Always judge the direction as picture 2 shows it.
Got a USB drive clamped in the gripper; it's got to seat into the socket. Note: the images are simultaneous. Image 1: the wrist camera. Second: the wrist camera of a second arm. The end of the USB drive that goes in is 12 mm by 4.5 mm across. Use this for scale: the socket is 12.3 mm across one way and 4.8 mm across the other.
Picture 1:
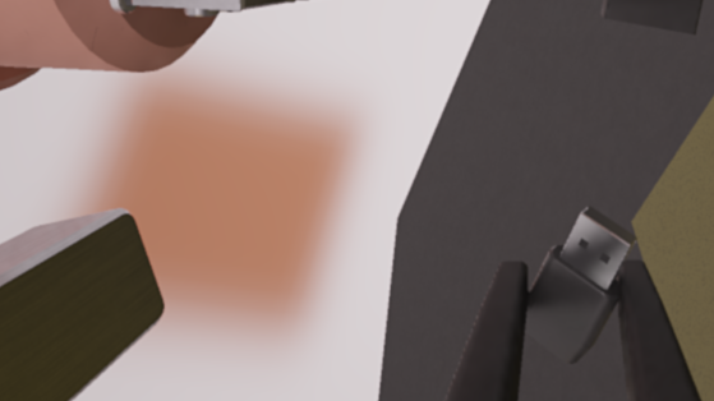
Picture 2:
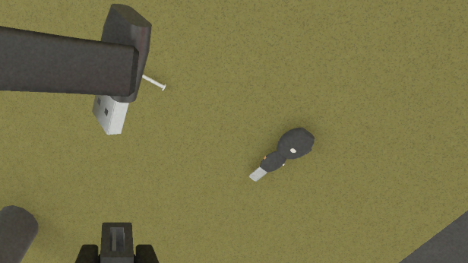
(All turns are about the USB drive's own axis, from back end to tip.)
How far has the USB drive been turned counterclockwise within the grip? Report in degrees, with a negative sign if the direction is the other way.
28

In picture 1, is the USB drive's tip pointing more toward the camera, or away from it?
toward

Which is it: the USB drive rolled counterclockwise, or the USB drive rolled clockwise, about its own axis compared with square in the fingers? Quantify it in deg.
counterclockwise, 28°
